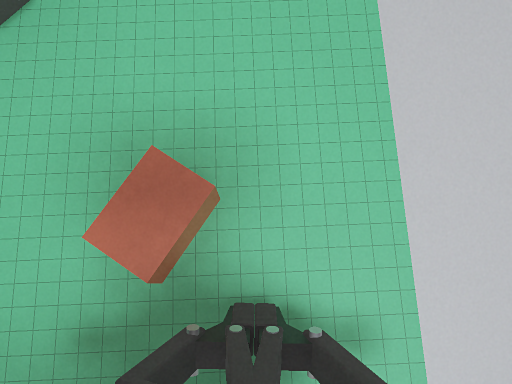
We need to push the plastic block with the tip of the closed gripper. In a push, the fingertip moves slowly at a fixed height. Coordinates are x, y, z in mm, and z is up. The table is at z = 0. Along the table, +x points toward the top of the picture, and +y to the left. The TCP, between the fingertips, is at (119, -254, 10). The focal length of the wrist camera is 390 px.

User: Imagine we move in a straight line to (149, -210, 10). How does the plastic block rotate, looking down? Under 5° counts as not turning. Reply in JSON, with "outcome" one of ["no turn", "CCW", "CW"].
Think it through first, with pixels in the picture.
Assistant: The push goes from (254, 317) to (153, 245).
In the picture, it goes mostly left.
The center of mass is at (157, 216).
The push's line passes below the center of mass.
Pushing left, below the center of mass, turns it clockwise.
Answer: {"outcome": "CW"}

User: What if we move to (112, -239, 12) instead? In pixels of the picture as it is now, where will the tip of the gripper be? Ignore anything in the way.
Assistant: (218, 336)
